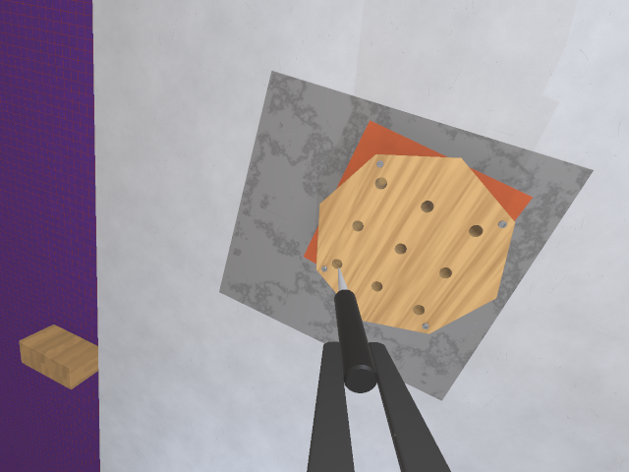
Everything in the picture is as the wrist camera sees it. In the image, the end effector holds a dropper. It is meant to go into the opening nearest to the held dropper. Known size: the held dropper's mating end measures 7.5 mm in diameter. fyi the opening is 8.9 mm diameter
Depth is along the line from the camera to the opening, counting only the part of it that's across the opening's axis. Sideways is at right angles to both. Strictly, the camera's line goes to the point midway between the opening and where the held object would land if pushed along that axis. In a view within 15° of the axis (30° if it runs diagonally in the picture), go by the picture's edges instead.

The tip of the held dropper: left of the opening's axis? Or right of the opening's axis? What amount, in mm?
3.1 mm right

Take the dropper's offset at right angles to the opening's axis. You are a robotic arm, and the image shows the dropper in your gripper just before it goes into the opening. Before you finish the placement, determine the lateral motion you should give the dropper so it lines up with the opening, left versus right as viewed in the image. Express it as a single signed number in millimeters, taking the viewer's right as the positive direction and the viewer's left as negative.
-3.1 mm

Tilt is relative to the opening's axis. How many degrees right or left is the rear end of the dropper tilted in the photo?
14° right.

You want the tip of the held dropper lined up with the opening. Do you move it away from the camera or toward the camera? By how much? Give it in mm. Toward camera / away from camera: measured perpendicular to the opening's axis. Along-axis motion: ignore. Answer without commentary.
3.6 mm away

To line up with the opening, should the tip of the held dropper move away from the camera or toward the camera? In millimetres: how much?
3.6 mm away
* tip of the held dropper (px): (338, 268)
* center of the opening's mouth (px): (337, 264)
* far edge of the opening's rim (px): (334, 268)
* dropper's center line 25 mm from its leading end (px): (341, 282)
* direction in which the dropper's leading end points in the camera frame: [0.01, -0.25, 0.97]
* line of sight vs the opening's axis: 24 degrees
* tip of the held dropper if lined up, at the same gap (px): (333, 270)
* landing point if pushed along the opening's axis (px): (342, 262)
